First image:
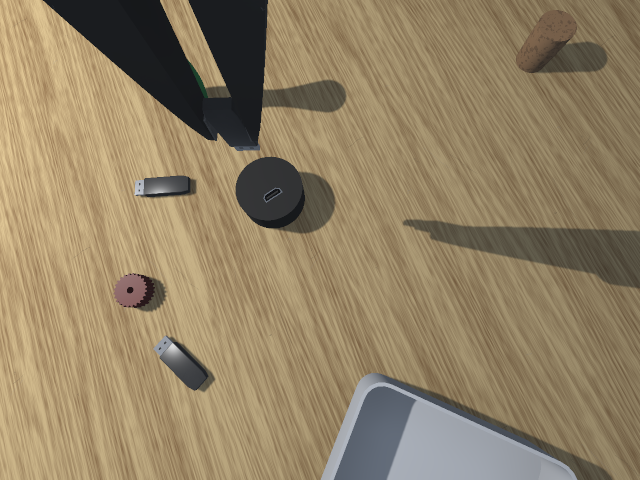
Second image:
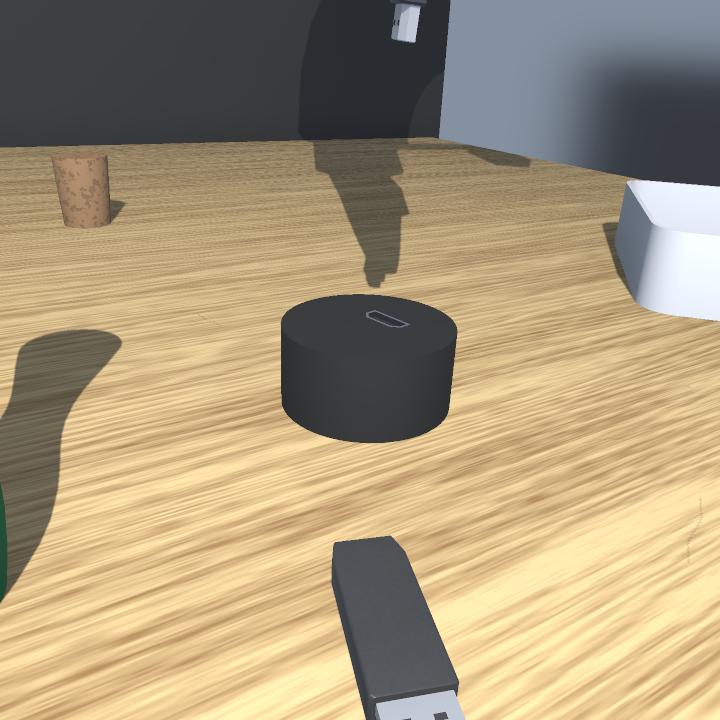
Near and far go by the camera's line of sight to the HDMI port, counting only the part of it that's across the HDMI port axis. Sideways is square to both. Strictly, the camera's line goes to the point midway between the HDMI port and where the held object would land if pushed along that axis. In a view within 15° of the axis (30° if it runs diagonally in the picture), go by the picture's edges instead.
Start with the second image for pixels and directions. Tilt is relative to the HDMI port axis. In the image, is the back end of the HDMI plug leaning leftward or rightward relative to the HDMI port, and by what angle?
Rightward, 5°
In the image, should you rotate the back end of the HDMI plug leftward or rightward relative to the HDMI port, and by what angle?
Leftward, 5°
